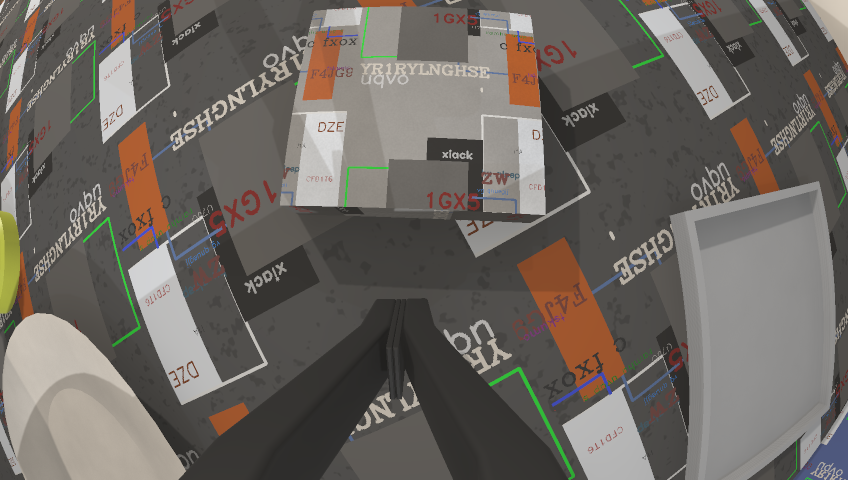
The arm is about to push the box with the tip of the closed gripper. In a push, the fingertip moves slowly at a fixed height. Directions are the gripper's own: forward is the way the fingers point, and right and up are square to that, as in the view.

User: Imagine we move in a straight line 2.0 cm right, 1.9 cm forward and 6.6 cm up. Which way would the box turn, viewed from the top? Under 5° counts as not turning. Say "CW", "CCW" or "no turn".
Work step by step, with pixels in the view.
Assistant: The push goes from (402, 319) to (447, 149).
In the view, it goes mostly up.
The center of mass is at (416, 104).
The push's line passes right of the center of mass.
Pushing up, right of the center of mass, turns it counterclockwise.
Answer: CCW

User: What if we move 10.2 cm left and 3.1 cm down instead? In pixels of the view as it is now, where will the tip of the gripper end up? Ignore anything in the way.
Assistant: (200, 371)

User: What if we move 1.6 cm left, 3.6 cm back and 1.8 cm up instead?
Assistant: (336, 311)

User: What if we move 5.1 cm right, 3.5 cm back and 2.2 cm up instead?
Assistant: (566, 287)

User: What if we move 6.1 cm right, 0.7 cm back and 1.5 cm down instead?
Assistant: (554, 353)
